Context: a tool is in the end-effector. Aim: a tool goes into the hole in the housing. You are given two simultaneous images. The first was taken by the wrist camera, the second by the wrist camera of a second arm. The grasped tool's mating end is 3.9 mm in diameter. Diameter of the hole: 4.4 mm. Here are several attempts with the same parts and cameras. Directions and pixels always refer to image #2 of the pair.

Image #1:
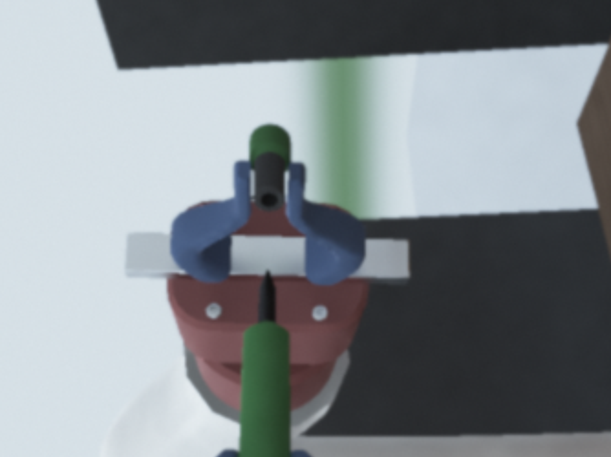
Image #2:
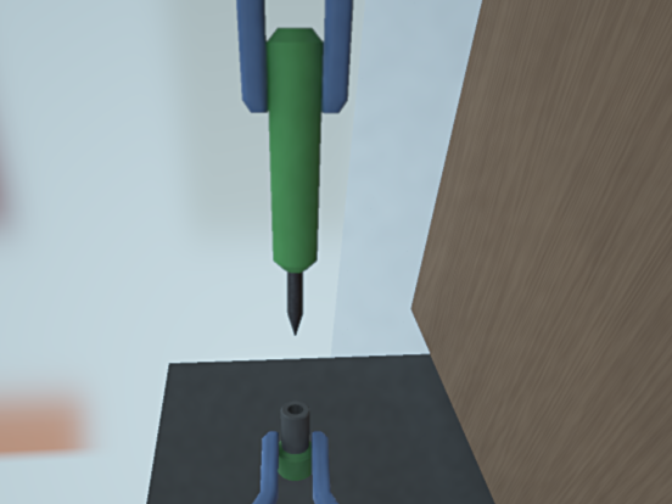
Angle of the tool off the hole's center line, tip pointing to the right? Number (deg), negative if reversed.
0.0
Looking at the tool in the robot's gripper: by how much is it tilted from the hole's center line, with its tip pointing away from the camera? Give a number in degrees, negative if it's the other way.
0.0
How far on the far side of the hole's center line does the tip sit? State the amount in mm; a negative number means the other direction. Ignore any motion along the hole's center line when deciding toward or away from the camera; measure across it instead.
0.0
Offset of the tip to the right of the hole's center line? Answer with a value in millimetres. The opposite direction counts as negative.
0.0

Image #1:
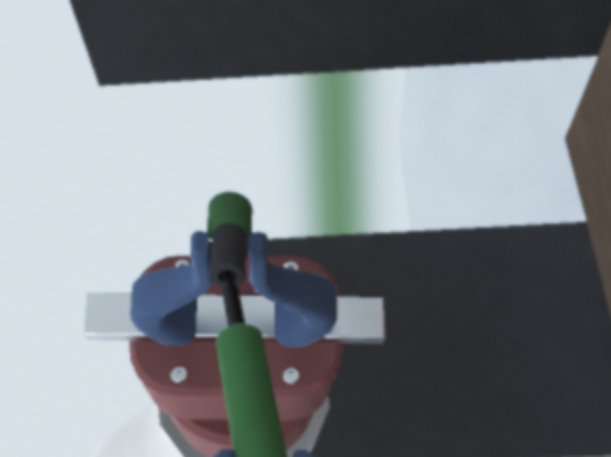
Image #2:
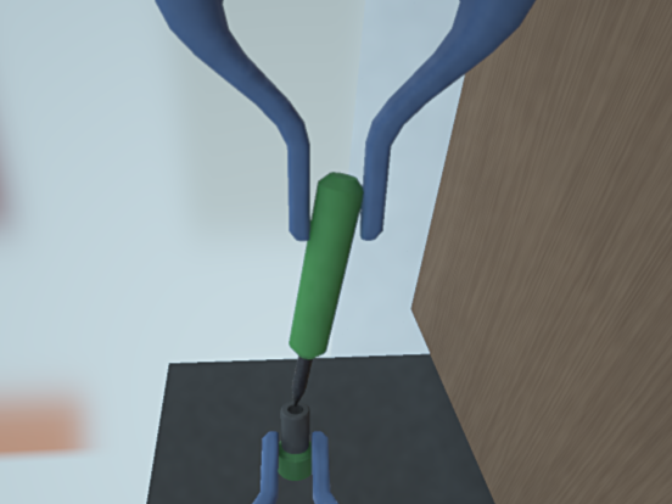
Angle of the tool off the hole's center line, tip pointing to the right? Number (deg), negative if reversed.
-9.5
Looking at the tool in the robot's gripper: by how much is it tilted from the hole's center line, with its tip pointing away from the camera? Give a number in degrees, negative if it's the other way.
-0.7
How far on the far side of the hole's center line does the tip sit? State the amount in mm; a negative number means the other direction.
+1.3
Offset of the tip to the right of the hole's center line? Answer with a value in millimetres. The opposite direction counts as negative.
0.0

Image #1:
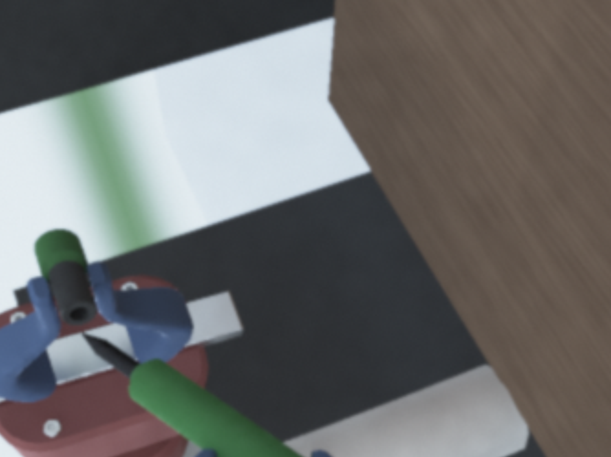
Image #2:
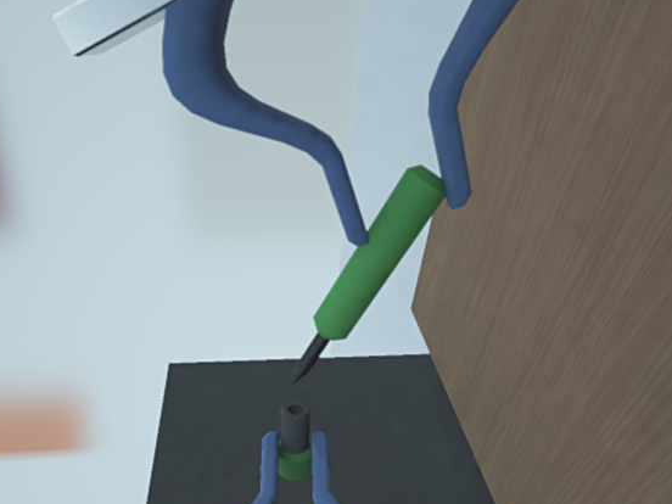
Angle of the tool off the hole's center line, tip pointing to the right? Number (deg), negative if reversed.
-29.2
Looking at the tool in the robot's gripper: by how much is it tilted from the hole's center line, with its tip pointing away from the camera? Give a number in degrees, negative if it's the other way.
-2.0
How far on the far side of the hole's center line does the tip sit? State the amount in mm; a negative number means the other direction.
+1.9
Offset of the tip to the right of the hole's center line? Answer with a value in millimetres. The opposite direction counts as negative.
-0.8

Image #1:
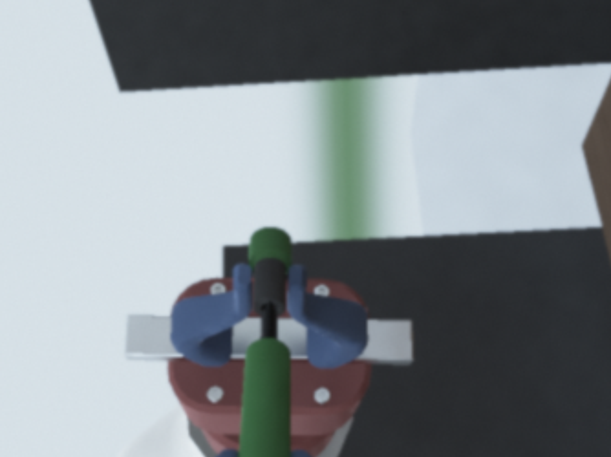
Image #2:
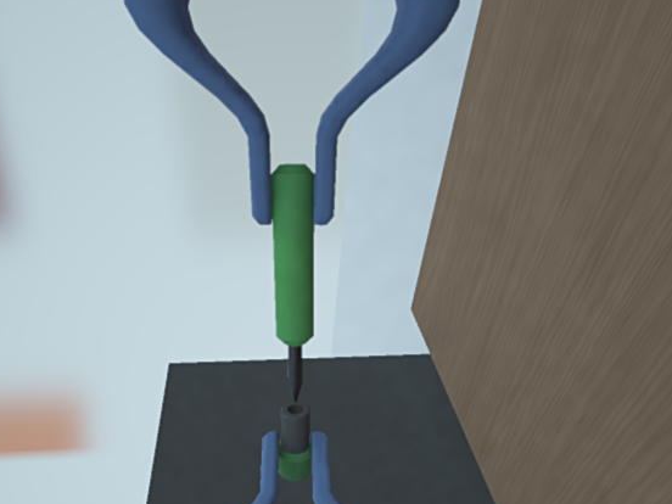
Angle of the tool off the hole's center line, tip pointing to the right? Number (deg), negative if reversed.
+0.6
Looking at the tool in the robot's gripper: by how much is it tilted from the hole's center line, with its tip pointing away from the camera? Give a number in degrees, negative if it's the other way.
-12.2
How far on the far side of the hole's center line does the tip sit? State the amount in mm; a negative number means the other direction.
+3.0
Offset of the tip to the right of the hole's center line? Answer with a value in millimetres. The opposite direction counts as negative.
+0.1

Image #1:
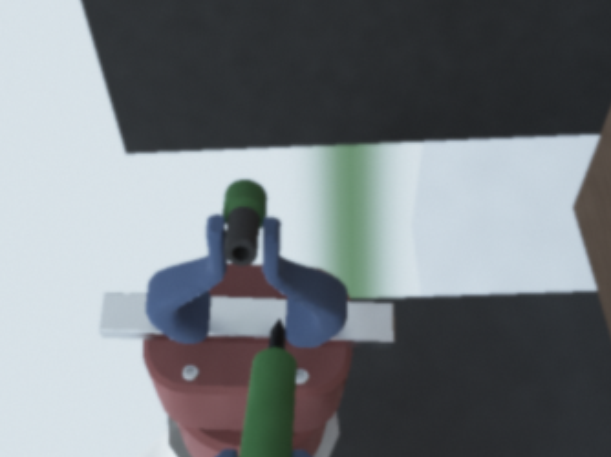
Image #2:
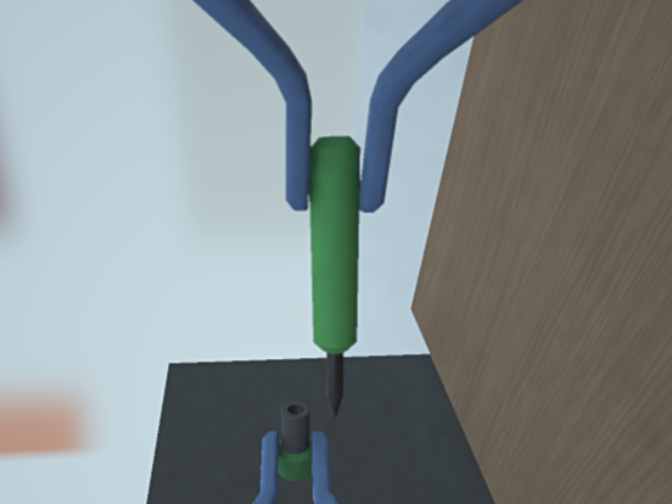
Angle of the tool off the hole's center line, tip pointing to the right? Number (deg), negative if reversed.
+2.8
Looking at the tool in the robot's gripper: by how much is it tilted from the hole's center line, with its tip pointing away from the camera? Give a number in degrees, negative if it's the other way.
-11.5
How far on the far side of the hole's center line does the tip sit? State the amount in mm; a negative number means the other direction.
-12.5
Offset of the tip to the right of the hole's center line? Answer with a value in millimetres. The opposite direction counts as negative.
+10.3

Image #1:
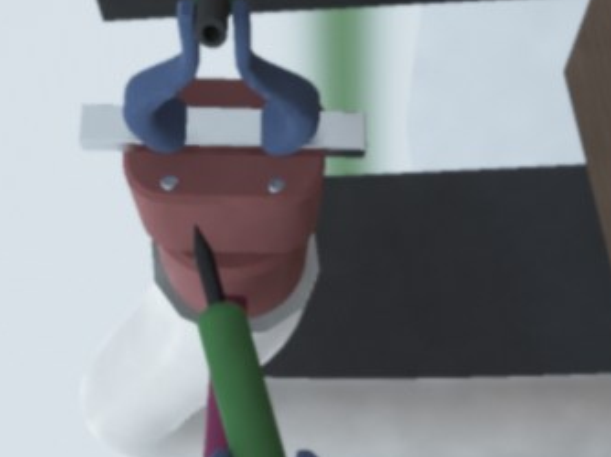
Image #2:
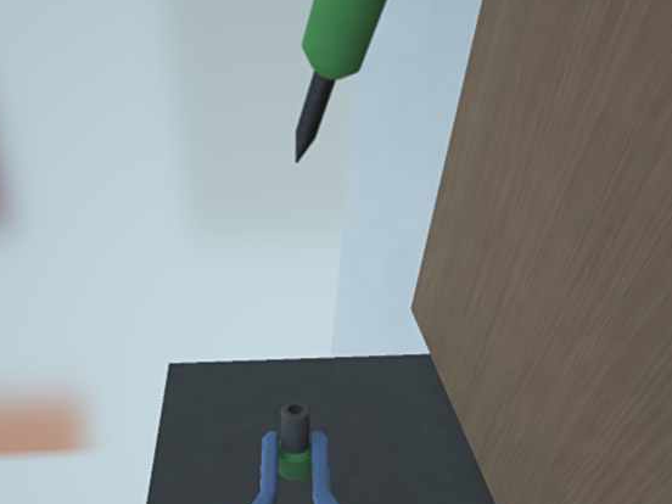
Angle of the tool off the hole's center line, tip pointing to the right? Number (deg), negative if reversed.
-16.5
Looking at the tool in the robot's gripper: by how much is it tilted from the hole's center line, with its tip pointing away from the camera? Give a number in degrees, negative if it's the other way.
+24.4
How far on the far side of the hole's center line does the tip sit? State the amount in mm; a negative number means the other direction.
-2.6
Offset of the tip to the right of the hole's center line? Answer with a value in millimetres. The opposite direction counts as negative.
+0.3
